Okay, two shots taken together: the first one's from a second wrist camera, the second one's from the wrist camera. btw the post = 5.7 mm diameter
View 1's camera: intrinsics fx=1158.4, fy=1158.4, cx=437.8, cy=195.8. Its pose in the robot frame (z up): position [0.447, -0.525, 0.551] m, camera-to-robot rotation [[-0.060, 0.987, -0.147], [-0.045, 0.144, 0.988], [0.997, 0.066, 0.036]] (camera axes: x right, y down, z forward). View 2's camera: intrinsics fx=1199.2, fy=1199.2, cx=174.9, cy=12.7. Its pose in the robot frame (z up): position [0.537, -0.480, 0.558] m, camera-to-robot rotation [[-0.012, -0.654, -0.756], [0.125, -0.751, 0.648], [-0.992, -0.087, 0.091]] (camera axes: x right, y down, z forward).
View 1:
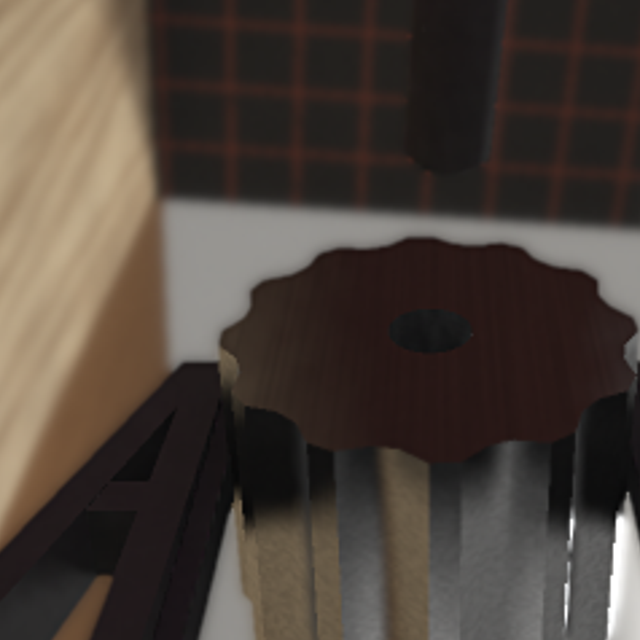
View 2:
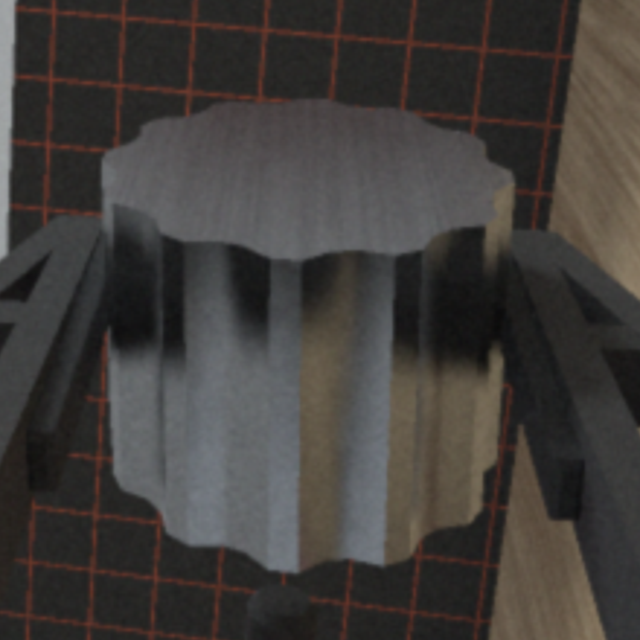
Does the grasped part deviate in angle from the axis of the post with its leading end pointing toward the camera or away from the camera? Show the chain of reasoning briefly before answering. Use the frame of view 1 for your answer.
Leading end at (430, 330)
20 mm back along its center line: (431, 549)
If it were straight, that would be at (412, 526)
The difference has a component of 22.9 px toward the camera
At about 9.85 px/mm, that's 22.9 / 9.85 = 2.3 mm
Its back end leans asin(2.3 / 20) = 7° that way, so its leading end points away from the camera
So: away

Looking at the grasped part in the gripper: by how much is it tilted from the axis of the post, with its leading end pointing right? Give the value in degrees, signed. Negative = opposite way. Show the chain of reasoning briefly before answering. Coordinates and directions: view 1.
Leading end at (430, 330)
20 mm back along its center line: (431, 549)
If it were straight, that would be at (412, 526)
The difference has a component of 20.3 px right
At about 12.64 px/mm, that's 20.3 / 12.64 = 1.6 mm
Its back end leans asin(1.6 / 20) = 5° that way, so its leading end points left
So: -5
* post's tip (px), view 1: (445, 159)
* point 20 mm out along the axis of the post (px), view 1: (424, 393)
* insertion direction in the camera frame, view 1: [0.07, -0.85, -0.53]
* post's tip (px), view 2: (283, 600)
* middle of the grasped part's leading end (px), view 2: (299, 437)
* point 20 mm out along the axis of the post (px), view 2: (306, 364)
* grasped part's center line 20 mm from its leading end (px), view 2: (302, 200)
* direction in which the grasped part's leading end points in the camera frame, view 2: [0.02, 0.96, 0.26]
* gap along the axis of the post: 14.0 mm
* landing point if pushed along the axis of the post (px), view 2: (283, 600)
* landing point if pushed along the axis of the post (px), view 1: (445, 160)

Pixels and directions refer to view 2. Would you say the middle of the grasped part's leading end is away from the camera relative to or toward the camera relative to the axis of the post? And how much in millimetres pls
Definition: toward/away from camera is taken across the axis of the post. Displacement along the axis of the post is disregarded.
0.0 mm
